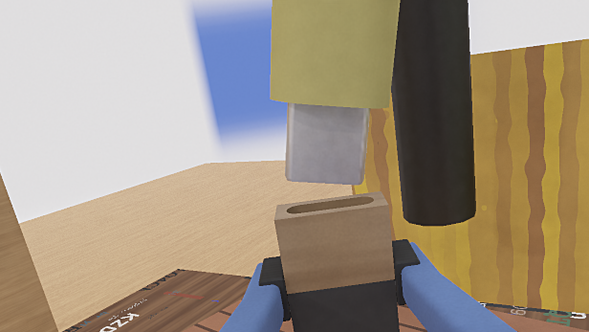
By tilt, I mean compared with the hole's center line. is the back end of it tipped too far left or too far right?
right
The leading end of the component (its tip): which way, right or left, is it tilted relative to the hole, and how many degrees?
Left, 11.0°
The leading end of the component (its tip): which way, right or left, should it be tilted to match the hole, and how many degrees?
Right, 11.0°
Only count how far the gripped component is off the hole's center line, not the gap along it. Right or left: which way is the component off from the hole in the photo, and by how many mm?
Left, 0.7 mm
